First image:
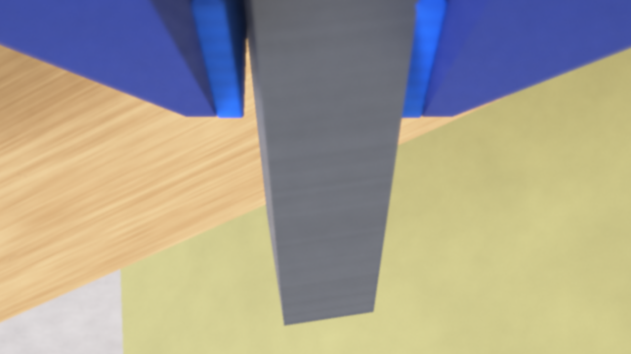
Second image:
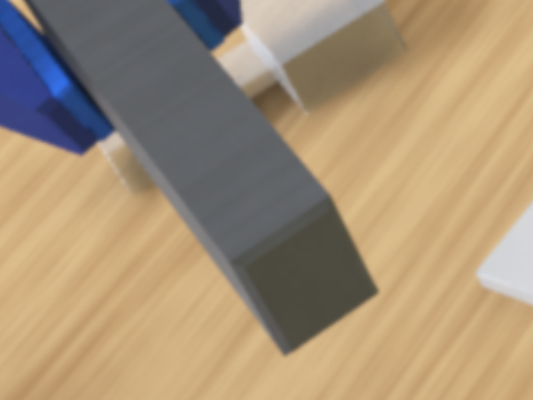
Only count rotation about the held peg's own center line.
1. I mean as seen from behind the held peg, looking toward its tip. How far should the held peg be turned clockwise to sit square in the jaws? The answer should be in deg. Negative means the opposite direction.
9.3
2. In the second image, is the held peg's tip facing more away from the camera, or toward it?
Toward
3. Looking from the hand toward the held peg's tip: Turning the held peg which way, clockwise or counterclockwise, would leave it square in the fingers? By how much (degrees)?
9.3° clockwise
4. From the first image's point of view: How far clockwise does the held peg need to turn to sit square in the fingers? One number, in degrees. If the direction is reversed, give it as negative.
9.3
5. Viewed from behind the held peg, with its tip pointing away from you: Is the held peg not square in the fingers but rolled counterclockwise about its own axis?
Yes
